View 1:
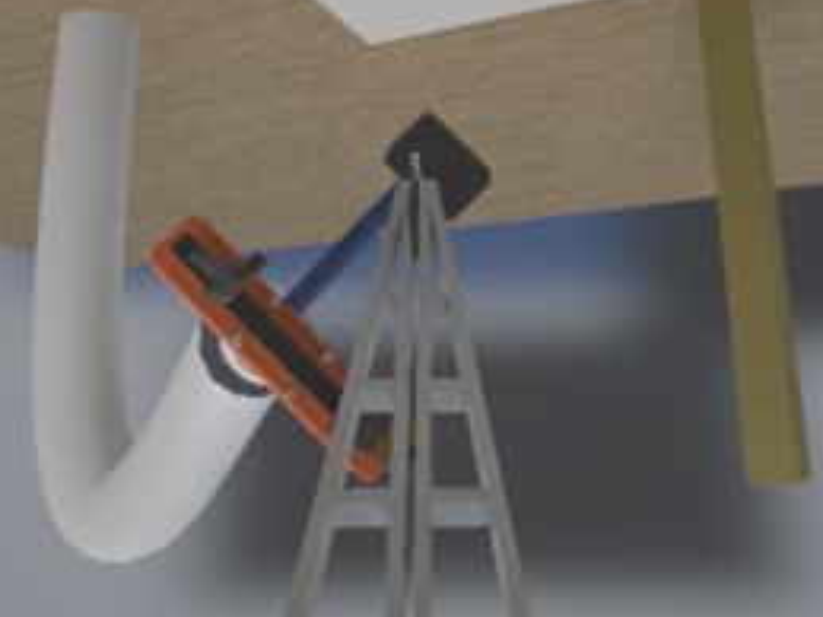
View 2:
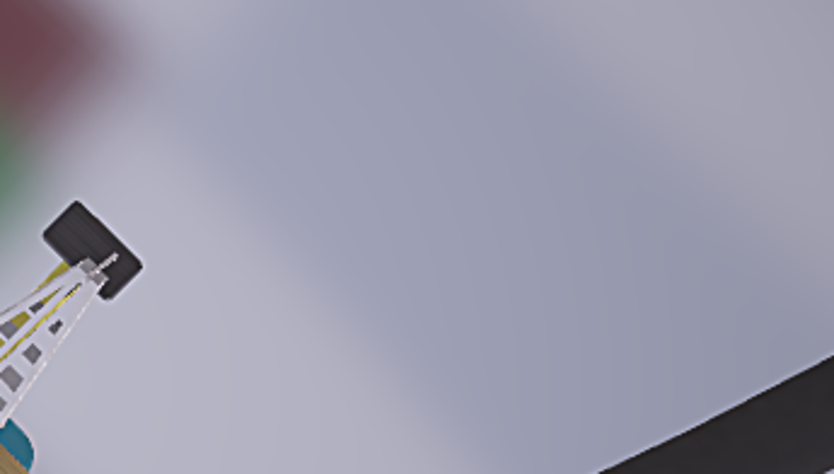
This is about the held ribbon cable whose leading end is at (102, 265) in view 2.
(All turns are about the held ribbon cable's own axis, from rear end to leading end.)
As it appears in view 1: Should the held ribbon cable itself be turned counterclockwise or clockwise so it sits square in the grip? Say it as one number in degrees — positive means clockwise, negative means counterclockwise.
+7
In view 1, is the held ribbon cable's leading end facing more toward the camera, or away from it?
away
